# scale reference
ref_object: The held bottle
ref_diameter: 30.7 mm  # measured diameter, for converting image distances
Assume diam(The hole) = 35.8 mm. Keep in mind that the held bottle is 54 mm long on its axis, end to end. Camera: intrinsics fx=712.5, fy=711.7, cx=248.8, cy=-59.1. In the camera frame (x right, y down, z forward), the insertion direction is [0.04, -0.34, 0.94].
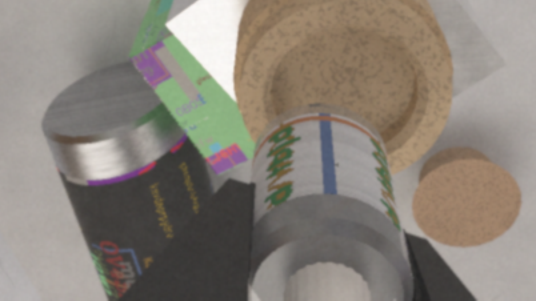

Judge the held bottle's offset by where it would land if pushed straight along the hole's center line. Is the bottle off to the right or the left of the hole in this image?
The left
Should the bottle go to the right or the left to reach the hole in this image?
The right
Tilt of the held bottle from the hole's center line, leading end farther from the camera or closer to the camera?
farther
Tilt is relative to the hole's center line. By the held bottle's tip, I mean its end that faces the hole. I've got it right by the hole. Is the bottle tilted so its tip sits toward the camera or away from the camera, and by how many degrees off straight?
Tip away from the camera, 2°
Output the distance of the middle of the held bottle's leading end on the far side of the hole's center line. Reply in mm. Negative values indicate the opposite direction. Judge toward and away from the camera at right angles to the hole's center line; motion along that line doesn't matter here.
8.2
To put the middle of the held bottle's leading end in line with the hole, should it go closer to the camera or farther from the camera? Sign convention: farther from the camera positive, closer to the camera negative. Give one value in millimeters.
-8.2
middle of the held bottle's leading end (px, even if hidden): x=319, y=157
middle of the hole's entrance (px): x=344, y=97
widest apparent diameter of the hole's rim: 149 px
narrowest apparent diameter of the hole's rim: 127 px
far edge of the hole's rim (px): x=352, y=159
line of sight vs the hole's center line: 33°
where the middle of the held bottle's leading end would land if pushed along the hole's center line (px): x=316, y=129
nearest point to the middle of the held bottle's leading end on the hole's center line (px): x=349, y=123
